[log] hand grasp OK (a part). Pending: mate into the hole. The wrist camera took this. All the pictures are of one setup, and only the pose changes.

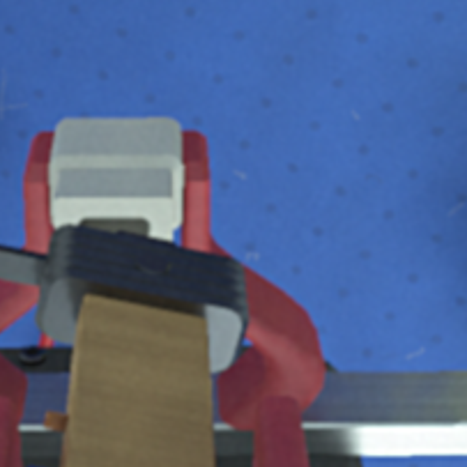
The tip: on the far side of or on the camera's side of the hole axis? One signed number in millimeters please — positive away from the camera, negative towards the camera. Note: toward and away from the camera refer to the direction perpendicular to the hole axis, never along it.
-3

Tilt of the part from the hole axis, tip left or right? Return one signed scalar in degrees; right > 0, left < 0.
0

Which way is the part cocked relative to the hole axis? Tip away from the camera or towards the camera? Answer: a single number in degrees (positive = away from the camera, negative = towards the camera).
0
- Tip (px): (144, 241)
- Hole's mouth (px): (114, 228)
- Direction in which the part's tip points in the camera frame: [0.00, -0.34, 0.94]
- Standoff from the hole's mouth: 8 mm

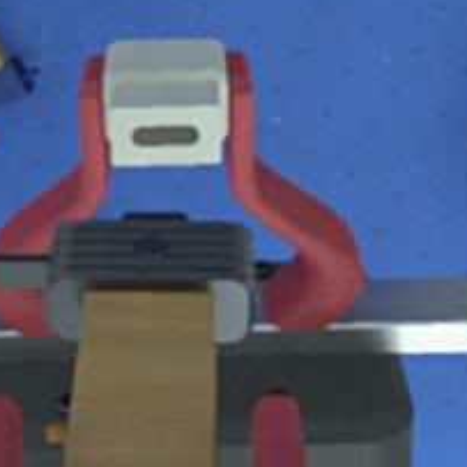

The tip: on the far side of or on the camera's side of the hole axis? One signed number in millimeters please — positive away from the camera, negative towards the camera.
-1

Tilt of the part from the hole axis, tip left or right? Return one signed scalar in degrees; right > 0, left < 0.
1

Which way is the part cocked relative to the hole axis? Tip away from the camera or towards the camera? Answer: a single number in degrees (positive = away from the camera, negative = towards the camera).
-4
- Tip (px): (155, 218)
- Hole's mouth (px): (165, 136)
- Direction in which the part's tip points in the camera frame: [0.02, -0.42, 0.91]
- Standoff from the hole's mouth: 25 mm

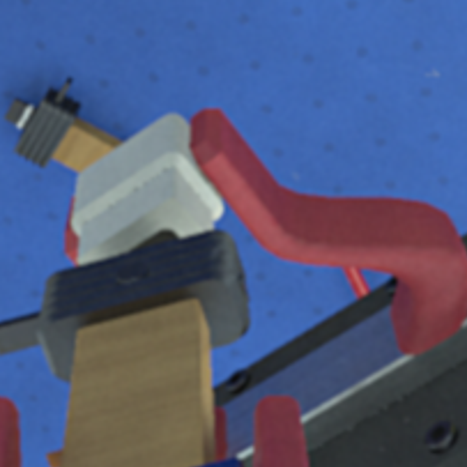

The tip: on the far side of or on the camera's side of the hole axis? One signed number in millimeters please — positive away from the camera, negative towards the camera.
0

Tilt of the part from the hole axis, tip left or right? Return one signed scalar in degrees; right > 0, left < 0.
0

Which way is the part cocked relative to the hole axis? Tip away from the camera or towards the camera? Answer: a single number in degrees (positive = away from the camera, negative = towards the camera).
2
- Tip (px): (146, 253)
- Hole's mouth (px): (145, 253)
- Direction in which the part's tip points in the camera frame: [0.00, -0.30, 0.95]
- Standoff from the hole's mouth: 0 mm

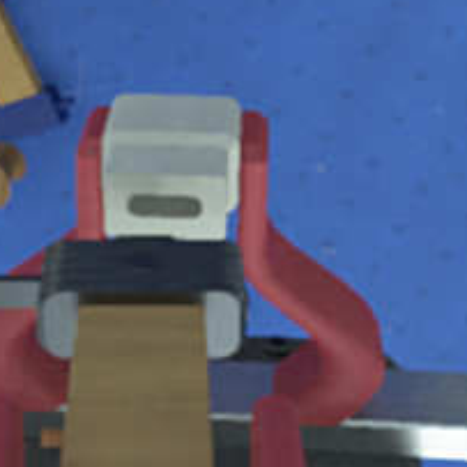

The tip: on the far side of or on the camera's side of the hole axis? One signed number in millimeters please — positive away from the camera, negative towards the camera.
3

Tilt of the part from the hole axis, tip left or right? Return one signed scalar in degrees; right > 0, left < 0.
-4

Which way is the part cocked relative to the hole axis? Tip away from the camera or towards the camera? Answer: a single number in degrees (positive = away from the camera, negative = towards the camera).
1
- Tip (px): (144, 241)
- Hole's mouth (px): (164, 206)
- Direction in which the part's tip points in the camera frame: [0.00, -0.34, 0.94]
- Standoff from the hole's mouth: 4 mm

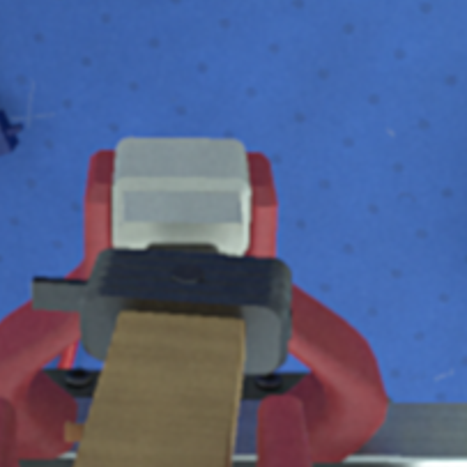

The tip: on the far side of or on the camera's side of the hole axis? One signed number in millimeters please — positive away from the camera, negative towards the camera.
-1

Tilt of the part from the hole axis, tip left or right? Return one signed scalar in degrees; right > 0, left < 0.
7

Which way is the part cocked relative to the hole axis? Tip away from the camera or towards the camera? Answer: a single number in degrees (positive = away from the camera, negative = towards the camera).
3
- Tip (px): (198, 257)
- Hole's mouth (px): (181, 253)
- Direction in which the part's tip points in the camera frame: [0.13, -0.29, 0.95]
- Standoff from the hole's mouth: 2 mm
